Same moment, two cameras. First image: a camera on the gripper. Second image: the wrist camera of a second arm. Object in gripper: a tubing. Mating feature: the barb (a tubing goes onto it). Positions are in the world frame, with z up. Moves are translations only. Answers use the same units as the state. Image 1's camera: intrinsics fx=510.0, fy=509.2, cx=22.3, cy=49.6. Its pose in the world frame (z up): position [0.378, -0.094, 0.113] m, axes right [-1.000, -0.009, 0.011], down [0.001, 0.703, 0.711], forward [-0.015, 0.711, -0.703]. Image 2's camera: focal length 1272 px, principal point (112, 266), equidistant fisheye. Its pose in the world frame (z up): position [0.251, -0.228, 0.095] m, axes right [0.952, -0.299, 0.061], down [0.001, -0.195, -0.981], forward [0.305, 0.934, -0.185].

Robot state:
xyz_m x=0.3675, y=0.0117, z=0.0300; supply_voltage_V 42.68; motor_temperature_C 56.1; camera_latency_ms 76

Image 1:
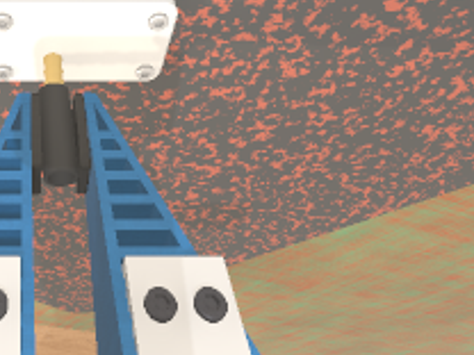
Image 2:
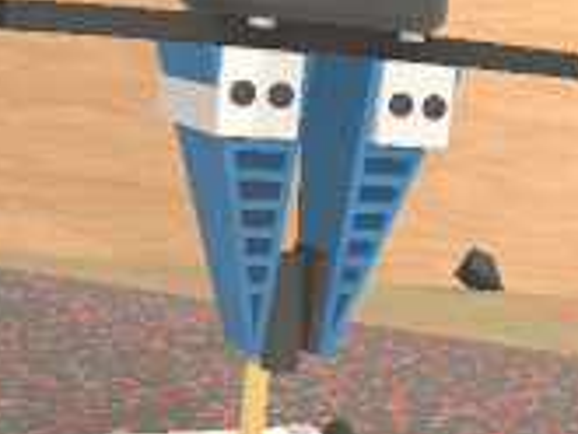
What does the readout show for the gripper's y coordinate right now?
0.0117
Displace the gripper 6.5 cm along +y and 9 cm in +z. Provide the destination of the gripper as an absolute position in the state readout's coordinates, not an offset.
x=0.3675, y=0.0767, z=0.1200
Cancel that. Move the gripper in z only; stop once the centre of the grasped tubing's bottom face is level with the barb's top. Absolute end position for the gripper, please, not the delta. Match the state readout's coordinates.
x=0.3675, y=0.0117, z=0.0290
